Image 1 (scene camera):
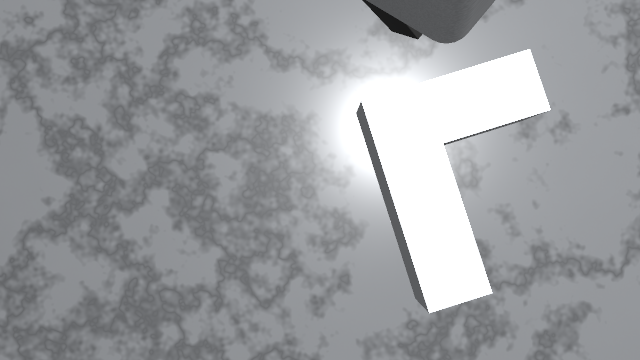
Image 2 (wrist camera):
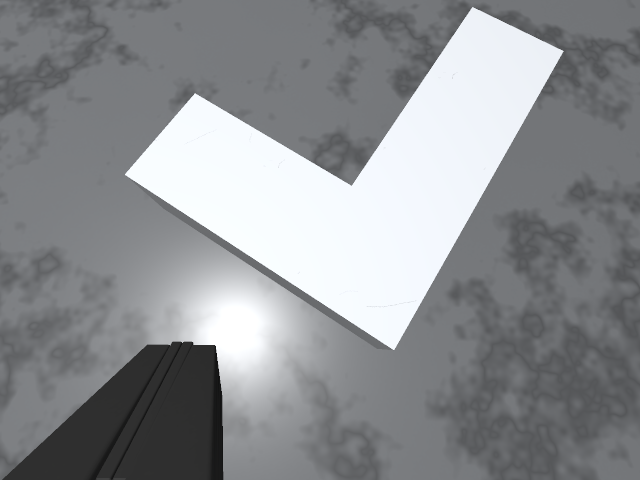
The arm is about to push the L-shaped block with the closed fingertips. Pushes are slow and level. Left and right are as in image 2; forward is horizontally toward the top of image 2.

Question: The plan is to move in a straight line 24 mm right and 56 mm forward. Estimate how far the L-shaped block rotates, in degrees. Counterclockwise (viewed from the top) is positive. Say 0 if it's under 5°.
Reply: -24

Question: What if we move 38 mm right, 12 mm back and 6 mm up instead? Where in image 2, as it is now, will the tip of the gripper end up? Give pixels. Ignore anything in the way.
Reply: (347, 424)

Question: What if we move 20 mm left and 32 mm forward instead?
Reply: (125, 241)

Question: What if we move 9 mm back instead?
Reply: (184, 406)
